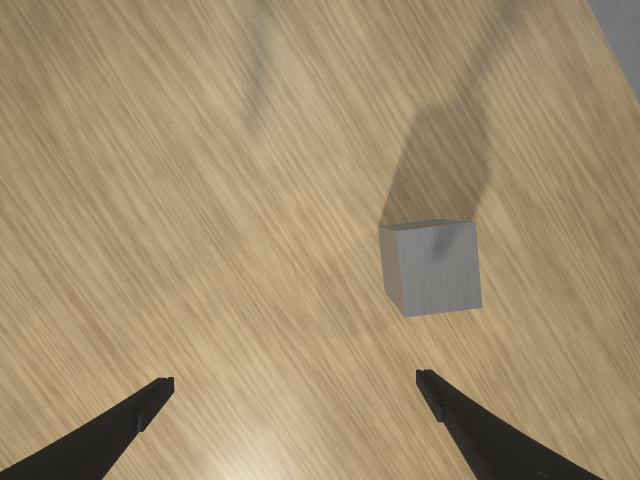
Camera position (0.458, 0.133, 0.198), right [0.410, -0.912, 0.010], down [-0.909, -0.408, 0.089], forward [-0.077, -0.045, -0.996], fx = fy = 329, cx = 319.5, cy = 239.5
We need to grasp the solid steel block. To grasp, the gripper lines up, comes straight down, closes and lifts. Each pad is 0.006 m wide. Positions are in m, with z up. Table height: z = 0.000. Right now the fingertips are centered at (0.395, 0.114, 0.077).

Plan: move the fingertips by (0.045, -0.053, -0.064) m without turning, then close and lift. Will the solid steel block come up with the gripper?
Yes.
